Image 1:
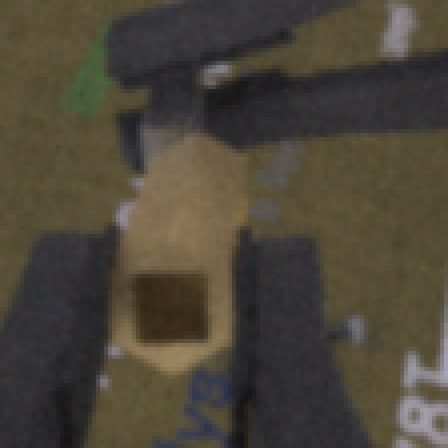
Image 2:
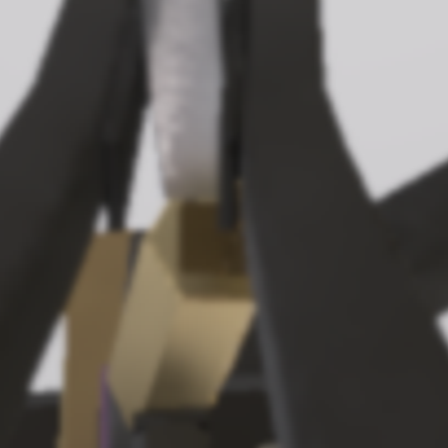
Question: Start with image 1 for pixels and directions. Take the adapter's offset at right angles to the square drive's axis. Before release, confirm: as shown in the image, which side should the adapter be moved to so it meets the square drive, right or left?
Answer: Left

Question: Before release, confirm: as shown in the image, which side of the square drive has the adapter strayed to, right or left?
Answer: Right

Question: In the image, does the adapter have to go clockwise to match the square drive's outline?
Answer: No.

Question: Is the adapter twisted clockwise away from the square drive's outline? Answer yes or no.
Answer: Yes

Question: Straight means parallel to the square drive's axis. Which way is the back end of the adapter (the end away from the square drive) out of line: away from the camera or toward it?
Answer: Toward it

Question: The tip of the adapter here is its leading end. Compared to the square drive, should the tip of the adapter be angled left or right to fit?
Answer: Left.

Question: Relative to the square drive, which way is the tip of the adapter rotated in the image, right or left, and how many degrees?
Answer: Right, 3 degrees

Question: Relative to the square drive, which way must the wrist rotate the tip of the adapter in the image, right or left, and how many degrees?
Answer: Left, 3 degrees
